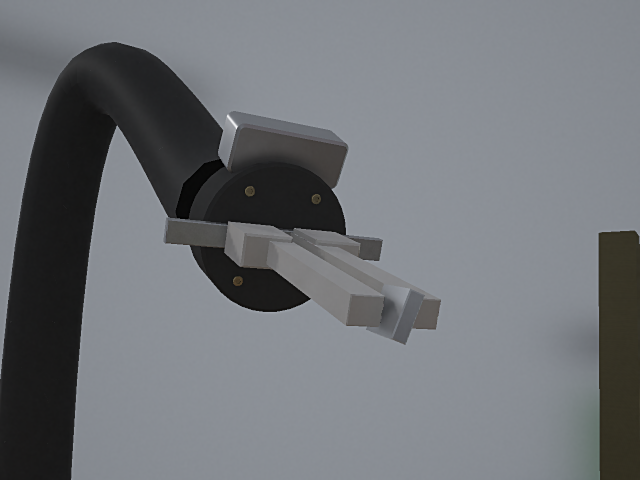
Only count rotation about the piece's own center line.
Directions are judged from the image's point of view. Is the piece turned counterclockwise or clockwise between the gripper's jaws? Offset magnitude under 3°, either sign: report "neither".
Clockwise

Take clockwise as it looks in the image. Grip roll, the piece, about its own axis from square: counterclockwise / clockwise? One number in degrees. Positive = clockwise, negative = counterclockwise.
18

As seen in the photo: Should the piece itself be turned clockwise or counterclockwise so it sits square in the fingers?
Counterclockwise

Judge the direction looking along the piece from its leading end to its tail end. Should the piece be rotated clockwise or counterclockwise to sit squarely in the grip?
Counterclockwise
